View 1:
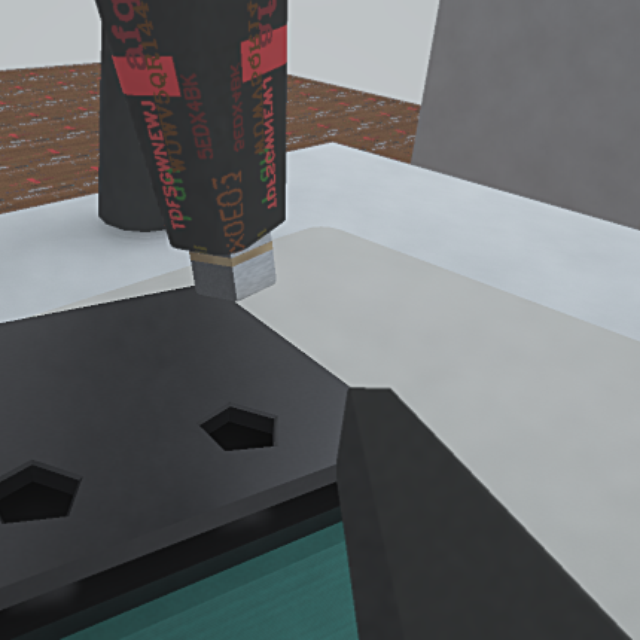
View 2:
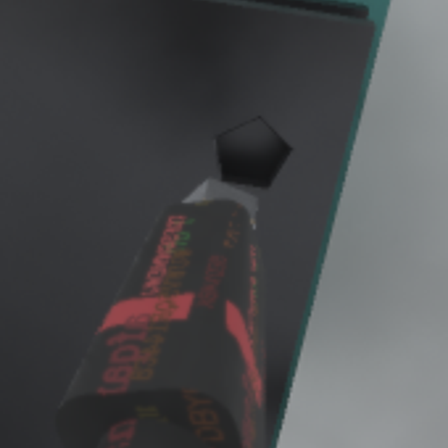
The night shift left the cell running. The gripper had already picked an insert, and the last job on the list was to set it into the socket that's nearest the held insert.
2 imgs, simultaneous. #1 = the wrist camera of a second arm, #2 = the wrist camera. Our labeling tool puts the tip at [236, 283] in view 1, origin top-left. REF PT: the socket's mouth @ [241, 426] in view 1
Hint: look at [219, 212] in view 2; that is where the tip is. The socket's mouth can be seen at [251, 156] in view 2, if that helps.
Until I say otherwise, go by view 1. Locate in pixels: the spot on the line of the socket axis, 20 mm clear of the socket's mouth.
[251, 325]

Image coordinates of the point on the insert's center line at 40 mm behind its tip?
[201, 38]

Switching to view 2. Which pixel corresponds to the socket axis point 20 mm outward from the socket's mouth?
[253, 205]

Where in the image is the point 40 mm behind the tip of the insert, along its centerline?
[179, 391]

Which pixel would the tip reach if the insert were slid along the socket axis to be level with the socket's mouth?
[220, 150]

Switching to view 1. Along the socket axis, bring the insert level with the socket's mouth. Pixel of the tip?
[224, 410]

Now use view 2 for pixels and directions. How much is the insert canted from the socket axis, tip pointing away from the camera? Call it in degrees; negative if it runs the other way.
-10

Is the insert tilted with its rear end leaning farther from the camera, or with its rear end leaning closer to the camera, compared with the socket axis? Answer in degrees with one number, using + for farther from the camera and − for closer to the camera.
10

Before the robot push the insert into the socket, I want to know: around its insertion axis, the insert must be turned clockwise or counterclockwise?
Clockwise

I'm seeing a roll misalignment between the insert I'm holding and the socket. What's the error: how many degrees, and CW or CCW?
23° CCW

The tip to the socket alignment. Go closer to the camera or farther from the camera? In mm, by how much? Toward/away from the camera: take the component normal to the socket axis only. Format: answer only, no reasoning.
Farther, 1.4 mm

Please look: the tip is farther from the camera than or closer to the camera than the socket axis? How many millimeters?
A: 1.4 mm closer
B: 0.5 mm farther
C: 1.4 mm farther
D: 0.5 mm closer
A

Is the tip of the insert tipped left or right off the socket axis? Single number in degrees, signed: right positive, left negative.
7

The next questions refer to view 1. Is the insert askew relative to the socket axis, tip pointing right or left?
Right

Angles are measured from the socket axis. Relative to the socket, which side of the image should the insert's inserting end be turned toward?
Left

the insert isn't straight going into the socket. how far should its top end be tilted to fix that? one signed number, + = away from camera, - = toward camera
+2°

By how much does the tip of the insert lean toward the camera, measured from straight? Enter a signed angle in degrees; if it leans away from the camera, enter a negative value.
-2°
